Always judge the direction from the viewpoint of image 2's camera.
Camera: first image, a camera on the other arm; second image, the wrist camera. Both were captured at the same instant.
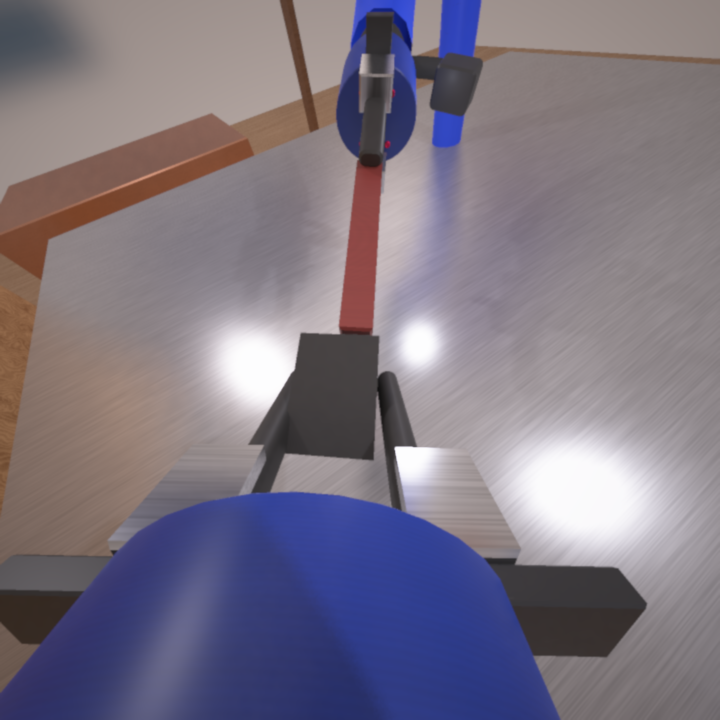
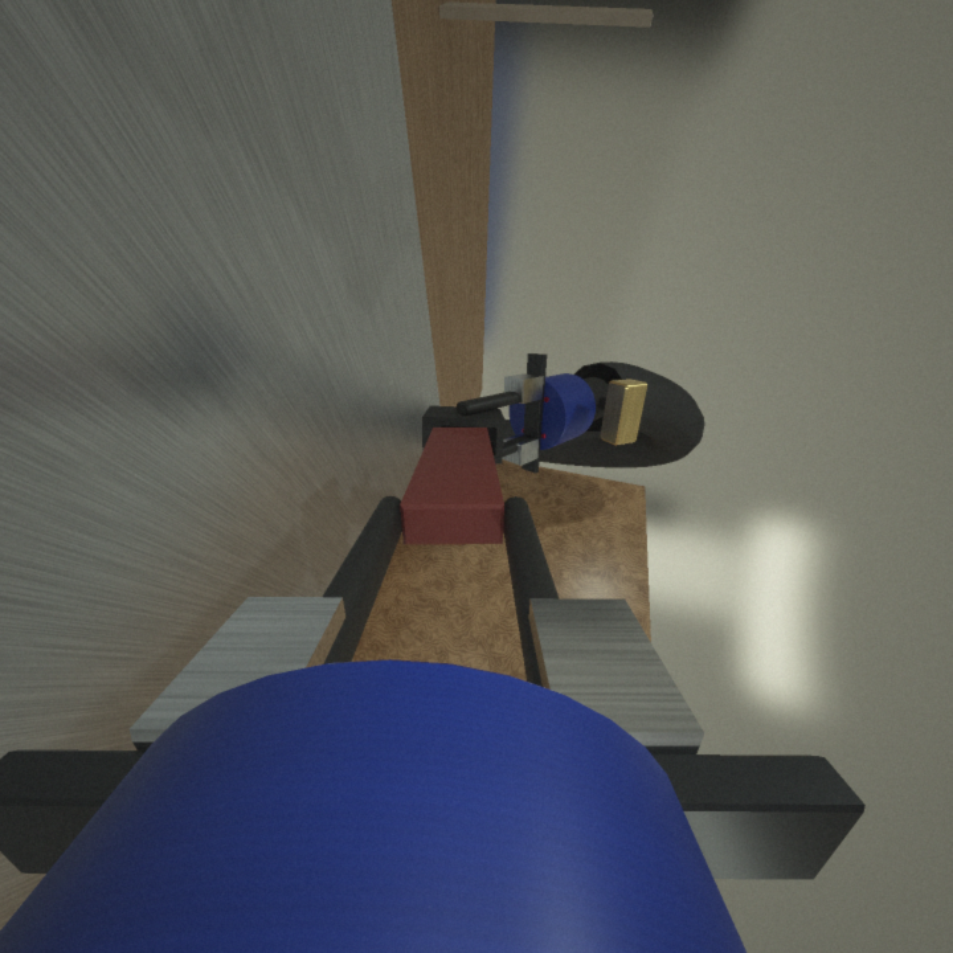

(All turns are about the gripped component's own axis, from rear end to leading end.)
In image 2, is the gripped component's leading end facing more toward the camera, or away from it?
Away

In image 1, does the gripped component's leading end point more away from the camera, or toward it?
Toward

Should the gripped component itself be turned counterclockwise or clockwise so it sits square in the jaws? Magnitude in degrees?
0°
